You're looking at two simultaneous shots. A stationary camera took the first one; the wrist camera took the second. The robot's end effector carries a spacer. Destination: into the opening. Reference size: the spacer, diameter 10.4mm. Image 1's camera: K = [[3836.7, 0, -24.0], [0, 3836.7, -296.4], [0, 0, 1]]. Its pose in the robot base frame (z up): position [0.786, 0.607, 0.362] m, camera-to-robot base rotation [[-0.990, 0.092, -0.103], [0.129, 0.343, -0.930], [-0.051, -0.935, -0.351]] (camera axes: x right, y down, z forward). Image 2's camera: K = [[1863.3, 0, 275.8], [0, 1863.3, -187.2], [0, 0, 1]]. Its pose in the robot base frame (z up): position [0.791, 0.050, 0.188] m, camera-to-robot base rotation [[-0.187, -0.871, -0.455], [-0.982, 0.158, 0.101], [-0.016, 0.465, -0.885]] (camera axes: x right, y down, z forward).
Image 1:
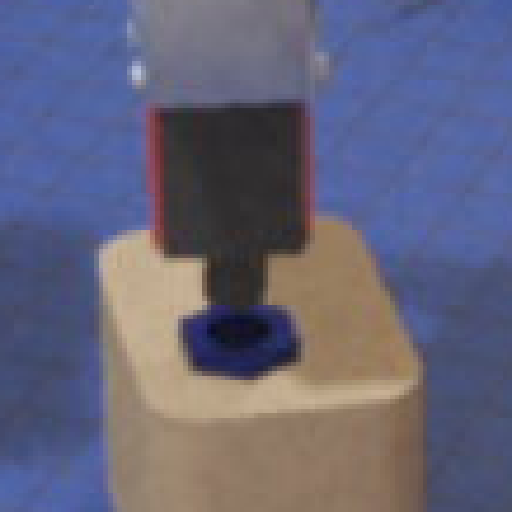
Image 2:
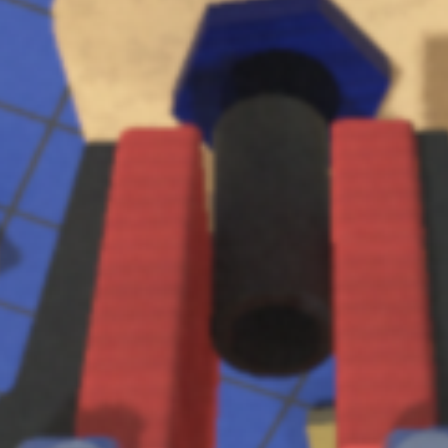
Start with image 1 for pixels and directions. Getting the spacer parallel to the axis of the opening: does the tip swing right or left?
right
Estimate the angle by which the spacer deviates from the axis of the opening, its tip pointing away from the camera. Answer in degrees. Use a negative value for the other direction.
-2
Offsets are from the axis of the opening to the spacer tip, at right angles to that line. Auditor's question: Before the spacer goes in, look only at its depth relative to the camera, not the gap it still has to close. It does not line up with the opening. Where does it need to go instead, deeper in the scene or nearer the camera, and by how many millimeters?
Deeper in the scene, 0.7 mm
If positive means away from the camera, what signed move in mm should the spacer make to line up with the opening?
+0.7 mm
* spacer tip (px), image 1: (233, 294)
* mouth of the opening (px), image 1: (238, 329)
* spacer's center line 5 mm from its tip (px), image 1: (235, 266)
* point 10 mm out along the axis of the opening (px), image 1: (236, 274)
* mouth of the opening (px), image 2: (280, 98)
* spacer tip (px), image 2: (270, 139)
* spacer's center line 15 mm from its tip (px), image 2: (273, 264)
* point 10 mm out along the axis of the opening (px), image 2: (278, 167)
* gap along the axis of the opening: 6.8 mm
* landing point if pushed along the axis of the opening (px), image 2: (272, 93)
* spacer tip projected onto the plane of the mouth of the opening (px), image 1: (234, 332)
